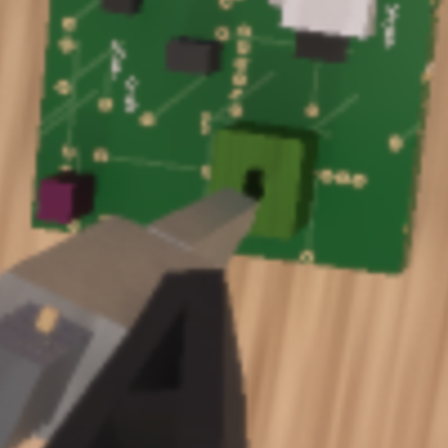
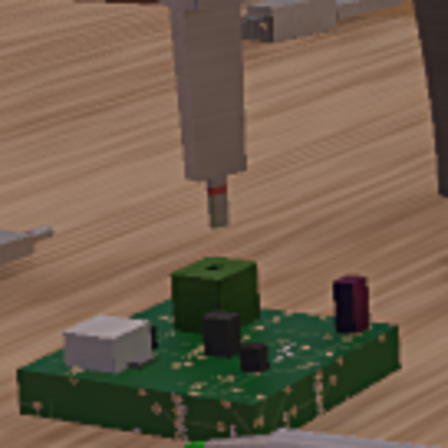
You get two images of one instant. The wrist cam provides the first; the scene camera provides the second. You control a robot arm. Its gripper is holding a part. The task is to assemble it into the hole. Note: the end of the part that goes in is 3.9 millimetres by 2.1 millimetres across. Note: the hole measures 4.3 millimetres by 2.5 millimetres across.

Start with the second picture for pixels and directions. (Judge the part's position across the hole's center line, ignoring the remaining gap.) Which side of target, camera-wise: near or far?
Far.

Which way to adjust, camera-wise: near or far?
Near.

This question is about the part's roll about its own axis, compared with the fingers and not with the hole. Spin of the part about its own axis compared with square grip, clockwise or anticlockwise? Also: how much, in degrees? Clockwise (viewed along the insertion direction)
Hard to tell from this view: probably between 59.0° clockwise and 26.0° clockwise. A closer look or another angle would help.

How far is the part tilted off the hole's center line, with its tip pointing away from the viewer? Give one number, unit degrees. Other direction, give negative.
0.0

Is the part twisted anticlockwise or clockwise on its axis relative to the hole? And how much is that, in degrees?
Can't tell exactly from this view: somewhere between 24.0° clockwise and 9.0° anticlockwise. I'd look again from closer, or from another side.

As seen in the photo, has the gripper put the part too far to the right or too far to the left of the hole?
It has put it too far to the right.
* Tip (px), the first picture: (243, 221)
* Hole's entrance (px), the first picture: (254, 184)
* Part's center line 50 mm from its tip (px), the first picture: (104, 317)
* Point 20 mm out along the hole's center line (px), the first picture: (210, 212)
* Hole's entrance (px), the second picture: (213, 267)
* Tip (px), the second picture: (219, 226)
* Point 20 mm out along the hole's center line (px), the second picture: (206, 153)
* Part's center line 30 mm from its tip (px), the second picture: (208, 55)
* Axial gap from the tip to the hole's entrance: 0.006 m
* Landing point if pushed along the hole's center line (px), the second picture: (221, 262)
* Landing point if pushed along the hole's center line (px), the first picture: (256, 212)
